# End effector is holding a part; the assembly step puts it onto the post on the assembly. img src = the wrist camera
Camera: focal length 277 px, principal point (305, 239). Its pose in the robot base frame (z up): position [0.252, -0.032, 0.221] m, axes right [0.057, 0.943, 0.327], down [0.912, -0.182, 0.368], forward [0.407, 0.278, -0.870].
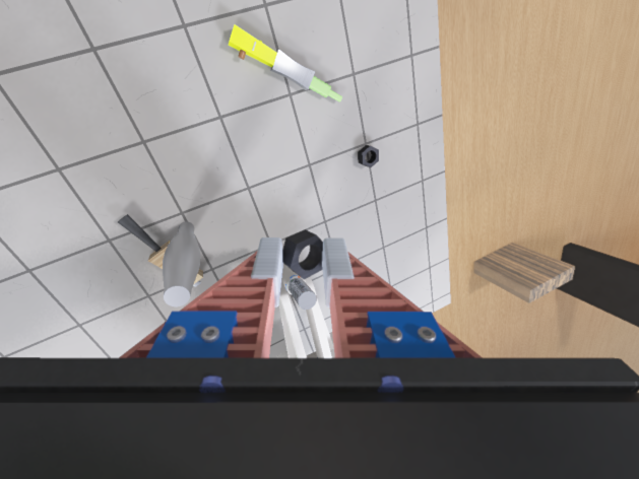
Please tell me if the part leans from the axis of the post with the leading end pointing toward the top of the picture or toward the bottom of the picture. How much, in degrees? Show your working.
Leading end at (298, 250)
10 mm back along its center line: (312, 258)
If it were straight, that would be at (305, 256)
The difference has a component of 3.8 px toward the bottom of the picture
At about 2.56 px/mm, that's 3.8 / 2.56 = 1.5 mm
Its back end leans asin(1.5 / 10) = 9° that way, so its leading end points toward the top of the picture
So: Up, 9°

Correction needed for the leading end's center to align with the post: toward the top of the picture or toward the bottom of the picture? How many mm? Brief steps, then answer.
Leading end at (298, 250), post at (307, 300)
Gap along the axis ≈ 12.4 mm
Pushed straight on, it lands at (291, 244)
Its miss has a component of 56.8 px toward the top of the picture
Scale that way ≈ 2.07 px/mm
Offset = 56.8 / 2.07 = 27.4 mm
So: Down, 27.4 mm

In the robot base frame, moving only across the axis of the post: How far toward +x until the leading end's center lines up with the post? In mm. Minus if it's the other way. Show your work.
Move to the right ≈ 7.5 mm, along [0.12, 0.99, 0.06]
Move toward the bottom of the picture ≈ 27.5 mm, along [0.97, -0.13, 0.21]
x: 7.5 × 0.12 + 27.5 × 0.97 = 27.6 mm
So: 27.6

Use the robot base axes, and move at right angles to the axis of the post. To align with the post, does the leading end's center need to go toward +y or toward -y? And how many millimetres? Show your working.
Move to the right ≈ 7.5 mm, along [0.12, 0.99, 0.06]
Move toward the bottom of the picture ≈ 27.5 mm, along [0.97, -0.13, 0.21]
y: 7.5 × 0.99 + 27.5 × -0.13 = 3.8 mm
So: +y, 3.8 mm

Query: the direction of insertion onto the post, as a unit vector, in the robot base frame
[0.22, 0.03, -0.98]

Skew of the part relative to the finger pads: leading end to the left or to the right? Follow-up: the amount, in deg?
Left, 33°

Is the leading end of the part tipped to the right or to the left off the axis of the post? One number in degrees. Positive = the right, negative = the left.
-17

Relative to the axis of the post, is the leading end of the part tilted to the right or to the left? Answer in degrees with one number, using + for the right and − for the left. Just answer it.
-17

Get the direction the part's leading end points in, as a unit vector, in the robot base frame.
[0.02, -0.25, -0.97]

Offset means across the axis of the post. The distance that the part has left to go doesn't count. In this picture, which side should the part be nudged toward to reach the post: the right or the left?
It should be nudged toward the right.

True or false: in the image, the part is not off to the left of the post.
False

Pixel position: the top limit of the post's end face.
(307, 290)

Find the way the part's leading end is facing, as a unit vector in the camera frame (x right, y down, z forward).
[-0.55, -0.29, 0.78]

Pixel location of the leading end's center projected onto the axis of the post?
(315, 311)
